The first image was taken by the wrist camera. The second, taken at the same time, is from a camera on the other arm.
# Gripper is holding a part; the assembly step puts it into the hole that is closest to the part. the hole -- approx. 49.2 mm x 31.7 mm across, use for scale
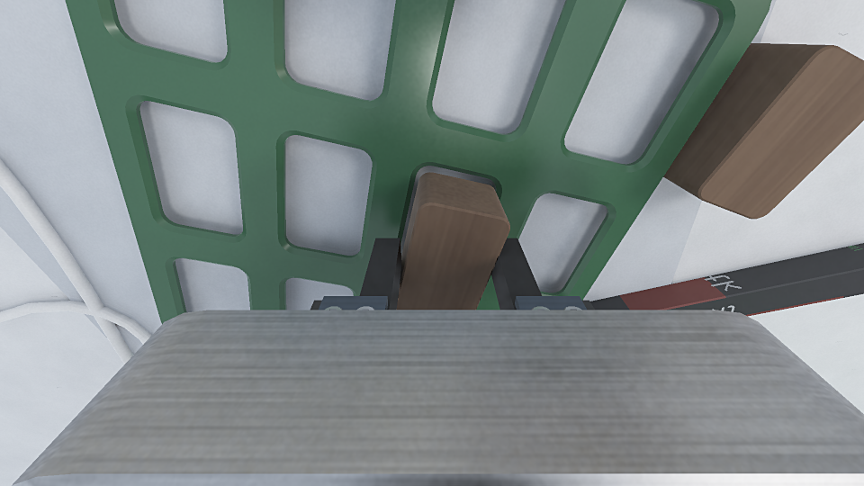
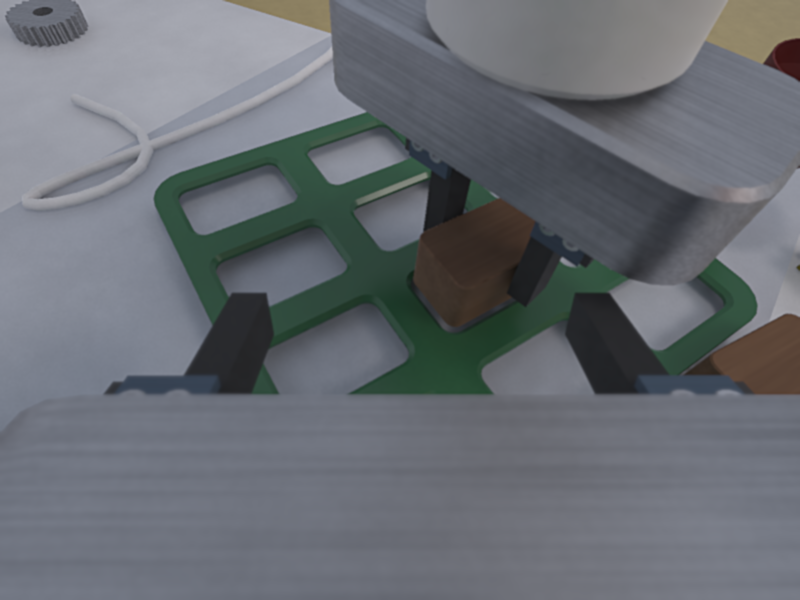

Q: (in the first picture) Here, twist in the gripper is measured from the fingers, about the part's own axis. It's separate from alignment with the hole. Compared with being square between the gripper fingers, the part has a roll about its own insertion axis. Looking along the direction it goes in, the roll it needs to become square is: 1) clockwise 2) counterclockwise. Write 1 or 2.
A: 2
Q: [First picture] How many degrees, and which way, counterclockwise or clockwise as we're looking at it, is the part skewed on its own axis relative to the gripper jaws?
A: 13 degrees clockwise
